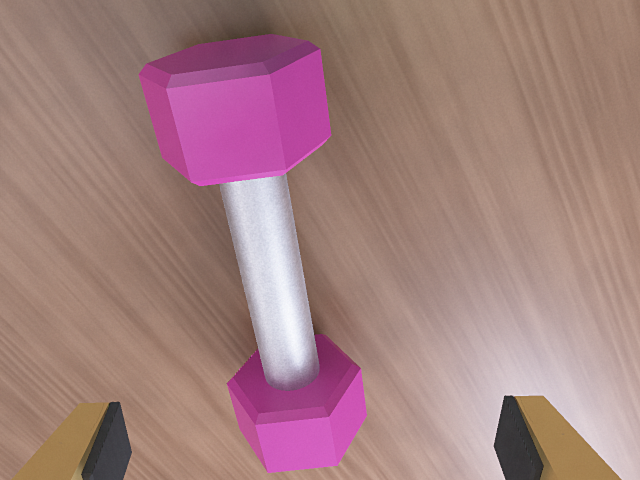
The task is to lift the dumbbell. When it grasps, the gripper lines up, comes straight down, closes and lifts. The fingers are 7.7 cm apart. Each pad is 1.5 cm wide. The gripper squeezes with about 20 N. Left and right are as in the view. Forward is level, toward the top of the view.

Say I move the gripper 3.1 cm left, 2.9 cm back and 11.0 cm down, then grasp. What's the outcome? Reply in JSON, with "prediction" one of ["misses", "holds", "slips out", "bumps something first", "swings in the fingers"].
{"prediction": "holds"}
